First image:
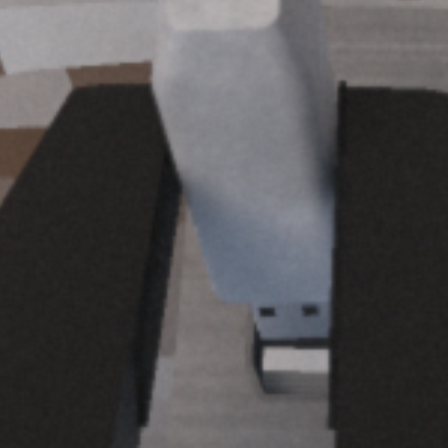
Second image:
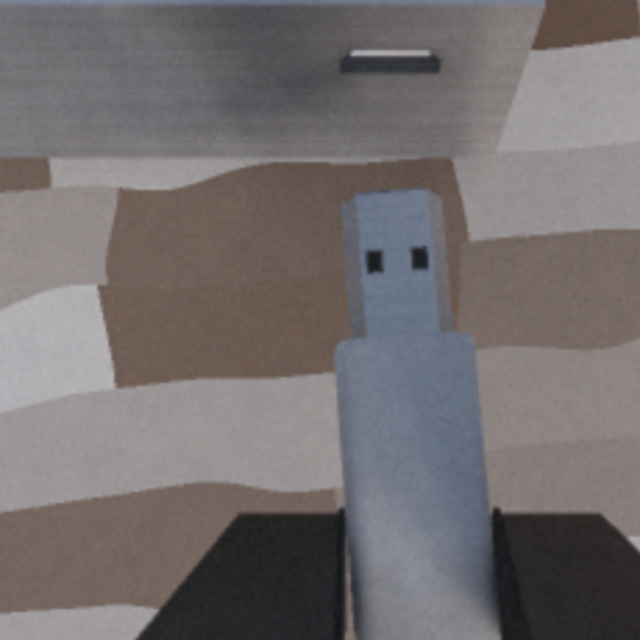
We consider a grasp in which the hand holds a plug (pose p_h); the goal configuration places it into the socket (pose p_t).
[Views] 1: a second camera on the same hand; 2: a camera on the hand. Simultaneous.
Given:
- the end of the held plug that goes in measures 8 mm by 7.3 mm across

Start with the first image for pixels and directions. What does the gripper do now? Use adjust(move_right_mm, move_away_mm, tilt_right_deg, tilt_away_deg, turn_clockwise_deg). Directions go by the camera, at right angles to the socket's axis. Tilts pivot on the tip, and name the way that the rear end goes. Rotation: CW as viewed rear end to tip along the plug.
adjust(0.1, 0.9, 5, 5, 0)
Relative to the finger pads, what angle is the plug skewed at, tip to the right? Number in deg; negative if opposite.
4
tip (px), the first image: [296, 298]
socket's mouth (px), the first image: [299, 355]
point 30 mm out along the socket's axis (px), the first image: [293, 169]
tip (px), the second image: [390, 201]
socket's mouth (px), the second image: [390, 61]
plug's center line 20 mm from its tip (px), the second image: [411, 451]
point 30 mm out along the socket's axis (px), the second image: [391, 434]
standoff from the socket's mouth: 11.6 mm
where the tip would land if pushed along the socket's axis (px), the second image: [390, 59]
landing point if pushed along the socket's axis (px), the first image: [298, 364]
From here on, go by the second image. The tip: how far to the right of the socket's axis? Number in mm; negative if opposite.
0.0
